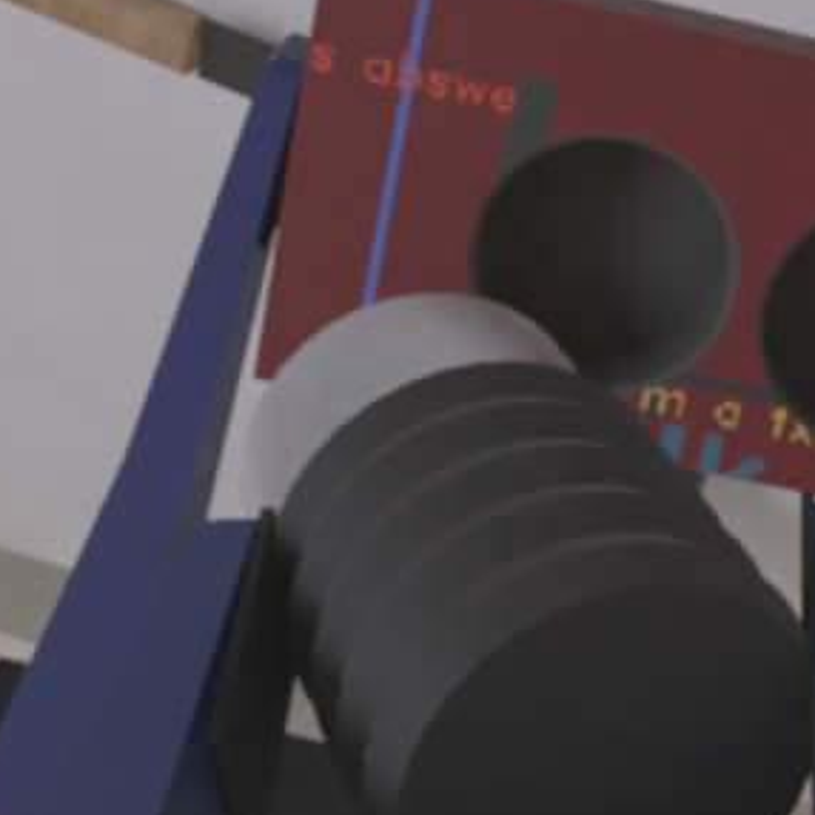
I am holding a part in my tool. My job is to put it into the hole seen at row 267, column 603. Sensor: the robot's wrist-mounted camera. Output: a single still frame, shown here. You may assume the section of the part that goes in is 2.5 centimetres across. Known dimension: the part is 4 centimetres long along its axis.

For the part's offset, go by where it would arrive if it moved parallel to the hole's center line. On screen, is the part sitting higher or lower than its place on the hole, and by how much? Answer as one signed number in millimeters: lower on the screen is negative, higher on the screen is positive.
+3.9 mm
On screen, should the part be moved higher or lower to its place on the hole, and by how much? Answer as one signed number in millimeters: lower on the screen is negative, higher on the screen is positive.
-3.9 mm
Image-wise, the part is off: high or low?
High
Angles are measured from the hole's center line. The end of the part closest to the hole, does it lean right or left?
It leans left.
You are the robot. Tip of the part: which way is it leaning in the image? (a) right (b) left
b
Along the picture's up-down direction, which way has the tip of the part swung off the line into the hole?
Upward
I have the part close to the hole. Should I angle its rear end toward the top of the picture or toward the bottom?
Top
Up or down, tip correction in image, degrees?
Down 10°
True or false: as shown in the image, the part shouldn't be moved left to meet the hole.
True
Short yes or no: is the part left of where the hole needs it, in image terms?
Yes
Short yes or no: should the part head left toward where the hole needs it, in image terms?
No
